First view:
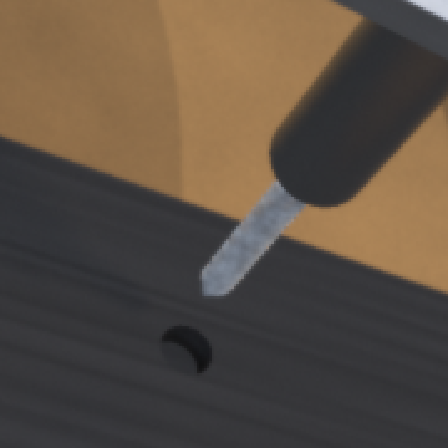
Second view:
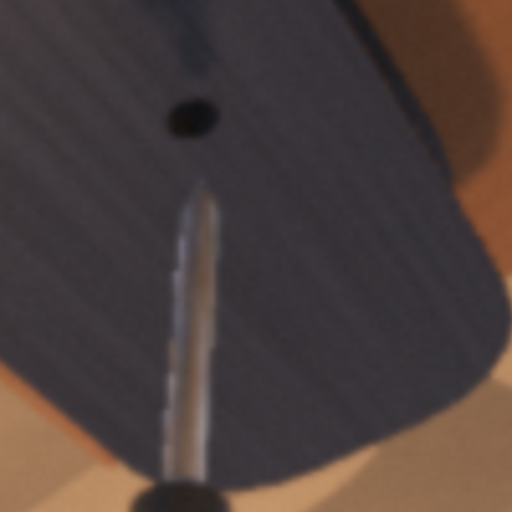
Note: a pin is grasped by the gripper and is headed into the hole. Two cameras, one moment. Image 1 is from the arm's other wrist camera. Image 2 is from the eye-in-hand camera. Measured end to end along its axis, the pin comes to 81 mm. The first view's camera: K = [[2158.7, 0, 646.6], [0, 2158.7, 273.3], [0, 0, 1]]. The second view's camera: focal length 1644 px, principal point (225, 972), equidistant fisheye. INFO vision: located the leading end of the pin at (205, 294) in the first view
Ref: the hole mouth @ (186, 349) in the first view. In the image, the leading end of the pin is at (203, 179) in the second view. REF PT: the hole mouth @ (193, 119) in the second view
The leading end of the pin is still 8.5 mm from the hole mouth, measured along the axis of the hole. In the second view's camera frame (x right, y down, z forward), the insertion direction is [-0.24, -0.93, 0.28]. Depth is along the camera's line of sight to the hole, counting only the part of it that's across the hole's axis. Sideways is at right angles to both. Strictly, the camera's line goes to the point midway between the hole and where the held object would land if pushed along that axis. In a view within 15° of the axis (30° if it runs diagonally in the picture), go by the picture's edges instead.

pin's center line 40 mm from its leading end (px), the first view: (369, 99)
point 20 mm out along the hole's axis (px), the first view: (298, 226)
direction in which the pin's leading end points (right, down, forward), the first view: [-0.42, 0.30, 0.86]
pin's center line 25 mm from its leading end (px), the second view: (185, 450)
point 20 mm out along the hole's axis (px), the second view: (258, 306)
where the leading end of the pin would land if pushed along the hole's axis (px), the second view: (176, 104)
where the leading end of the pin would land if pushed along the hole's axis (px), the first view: (160, 344)

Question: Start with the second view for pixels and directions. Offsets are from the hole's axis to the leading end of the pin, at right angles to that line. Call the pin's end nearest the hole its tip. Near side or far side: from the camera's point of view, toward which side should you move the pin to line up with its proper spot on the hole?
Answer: Far side

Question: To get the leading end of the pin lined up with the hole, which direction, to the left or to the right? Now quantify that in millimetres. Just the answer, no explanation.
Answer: right, 0.8 mm

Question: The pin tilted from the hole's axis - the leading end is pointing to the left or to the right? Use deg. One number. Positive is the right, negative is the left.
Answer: 15

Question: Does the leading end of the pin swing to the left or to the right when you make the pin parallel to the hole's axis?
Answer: left

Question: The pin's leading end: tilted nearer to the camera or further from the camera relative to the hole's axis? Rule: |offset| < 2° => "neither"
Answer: further

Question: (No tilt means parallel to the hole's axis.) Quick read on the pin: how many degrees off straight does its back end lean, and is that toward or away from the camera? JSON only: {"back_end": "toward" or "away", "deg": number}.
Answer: {"back_end": "toward", "deg": 4}
